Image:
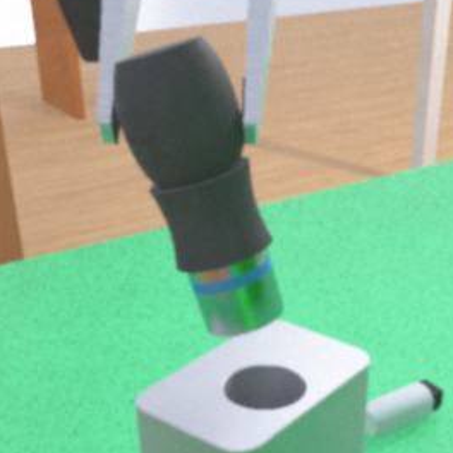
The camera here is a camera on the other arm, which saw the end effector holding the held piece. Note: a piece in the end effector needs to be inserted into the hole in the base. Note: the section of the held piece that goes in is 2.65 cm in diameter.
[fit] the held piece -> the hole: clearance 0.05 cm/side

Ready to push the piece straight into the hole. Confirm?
No. Tilt the piece's rear end 16° to the right and 7° toward the viewer, pivoting on its bottom. Shift the piece 5.8 mm to the right and 5.9 mm toward the viewer. Then guide it straight in.

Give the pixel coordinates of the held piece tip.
(246, 319)

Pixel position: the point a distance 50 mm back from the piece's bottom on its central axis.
(197, 169)

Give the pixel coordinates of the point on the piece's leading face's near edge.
(244, 334)

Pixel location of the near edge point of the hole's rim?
(265, 409)

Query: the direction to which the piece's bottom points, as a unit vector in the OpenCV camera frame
[0.27, 0.87, 0.41]

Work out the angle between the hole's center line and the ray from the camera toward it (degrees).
57°

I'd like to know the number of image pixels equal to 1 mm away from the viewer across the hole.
1.6

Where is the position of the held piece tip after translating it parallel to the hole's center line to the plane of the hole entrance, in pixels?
(247, 377)

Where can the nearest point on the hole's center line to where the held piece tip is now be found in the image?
(264, 328)

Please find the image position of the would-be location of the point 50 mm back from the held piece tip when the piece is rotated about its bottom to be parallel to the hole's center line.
(243, 168)

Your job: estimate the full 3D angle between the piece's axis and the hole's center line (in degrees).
17°

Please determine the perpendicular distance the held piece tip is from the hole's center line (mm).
8.3 mm
